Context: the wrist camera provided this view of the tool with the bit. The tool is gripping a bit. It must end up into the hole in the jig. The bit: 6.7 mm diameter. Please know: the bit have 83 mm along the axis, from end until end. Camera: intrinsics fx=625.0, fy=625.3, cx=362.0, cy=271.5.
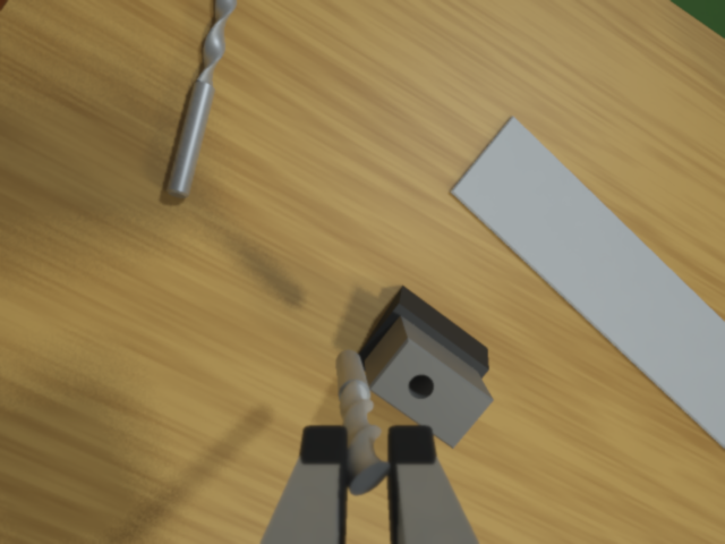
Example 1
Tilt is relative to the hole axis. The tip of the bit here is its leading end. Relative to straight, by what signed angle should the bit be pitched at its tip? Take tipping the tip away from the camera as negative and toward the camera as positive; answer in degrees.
+8°
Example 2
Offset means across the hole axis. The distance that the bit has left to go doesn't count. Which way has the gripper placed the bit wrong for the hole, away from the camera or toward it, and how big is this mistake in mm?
Toward the camera, 14.7 mm.
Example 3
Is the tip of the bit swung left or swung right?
It's swung left.
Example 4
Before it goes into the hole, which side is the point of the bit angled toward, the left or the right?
It's angled toward the left.
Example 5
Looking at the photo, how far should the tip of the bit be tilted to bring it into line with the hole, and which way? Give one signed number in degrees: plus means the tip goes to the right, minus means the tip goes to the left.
3°
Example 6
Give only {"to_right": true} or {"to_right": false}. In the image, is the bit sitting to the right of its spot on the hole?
{"to_right": false}
